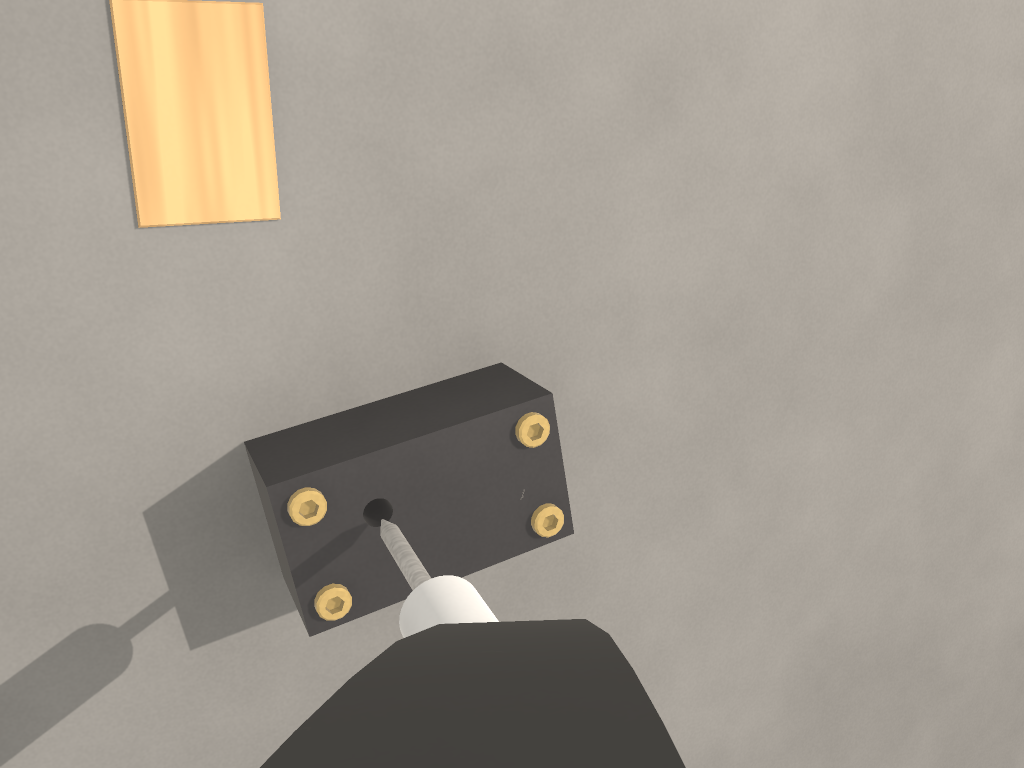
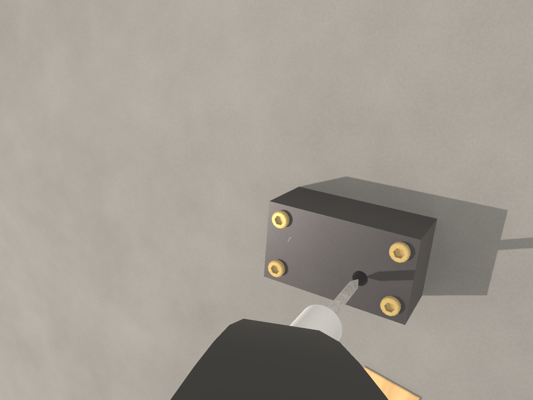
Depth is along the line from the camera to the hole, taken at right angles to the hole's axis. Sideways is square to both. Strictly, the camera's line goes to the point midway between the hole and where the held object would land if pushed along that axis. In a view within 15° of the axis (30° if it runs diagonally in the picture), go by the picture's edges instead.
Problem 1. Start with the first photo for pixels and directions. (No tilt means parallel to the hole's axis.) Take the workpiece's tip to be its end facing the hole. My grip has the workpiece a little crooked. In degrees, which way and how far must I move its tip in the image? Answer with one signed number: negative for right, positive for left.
2.0°

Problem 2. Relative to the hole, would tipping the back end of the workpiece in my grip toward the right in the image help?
Yes
